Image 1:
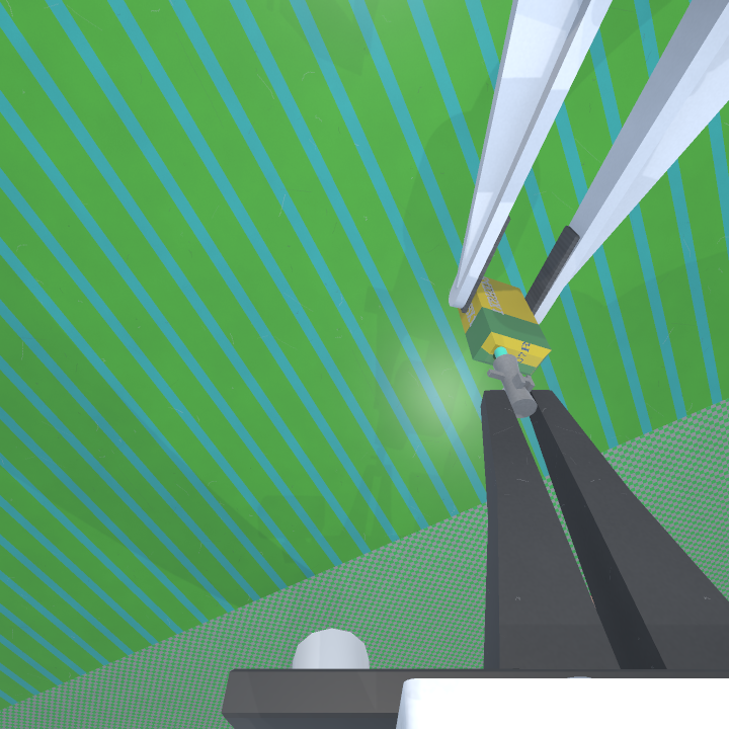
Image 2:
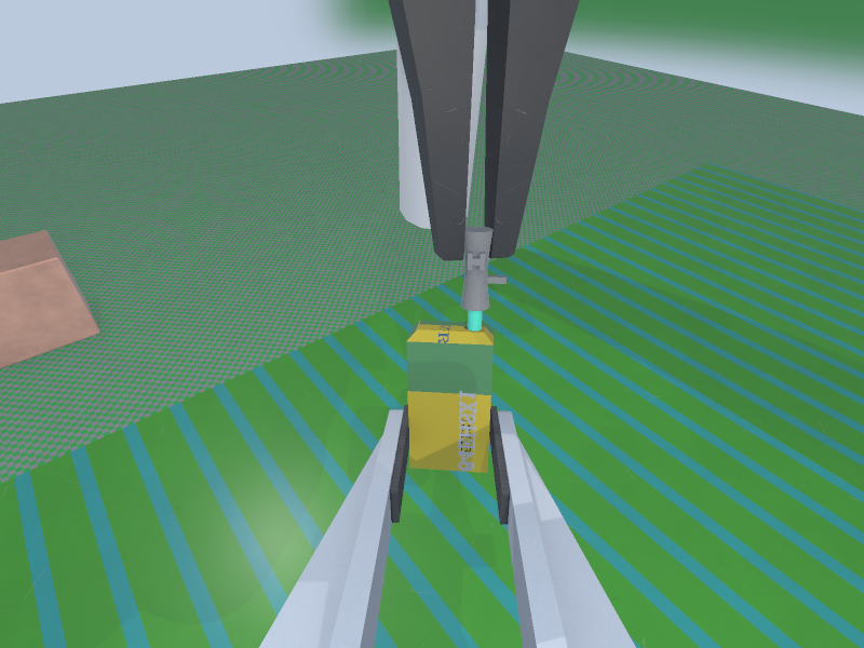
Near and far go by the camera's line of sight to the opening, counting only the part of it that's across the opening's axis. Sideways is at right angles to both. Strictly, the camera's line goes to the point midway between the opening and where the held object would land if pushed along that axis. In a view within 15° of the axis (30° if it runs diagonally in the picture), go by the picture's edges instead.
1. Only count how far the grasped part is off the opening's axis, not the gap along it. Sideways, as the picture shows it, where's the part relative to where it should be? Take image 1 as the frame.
Too far right
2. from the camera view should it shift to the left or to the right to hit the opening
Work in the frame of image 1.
to the left
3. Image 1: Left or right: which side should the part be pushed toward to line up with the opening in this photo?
left
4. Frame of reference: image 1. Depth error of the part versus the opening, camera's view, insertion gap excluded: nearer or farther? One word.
nearer
